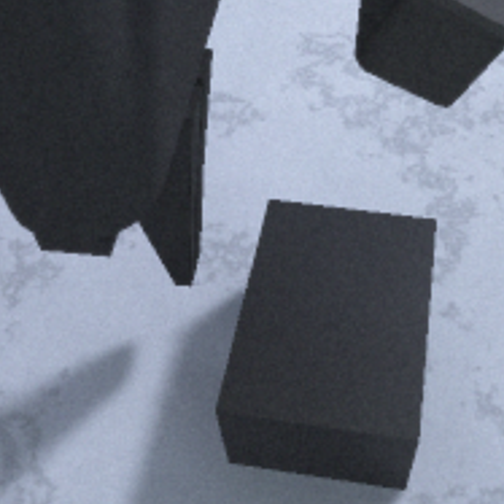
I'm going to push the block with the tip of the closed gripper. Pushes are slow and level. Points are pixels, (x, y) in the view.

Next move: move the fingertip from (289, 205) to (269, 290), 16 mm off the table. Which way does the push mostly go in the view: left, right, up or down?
down

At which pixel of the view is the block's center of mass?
(334, 339)

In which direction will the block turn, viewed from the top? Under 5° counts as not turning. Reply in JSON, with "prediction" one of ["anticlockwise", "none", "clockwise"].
{"prediction": "anticlockwise"}
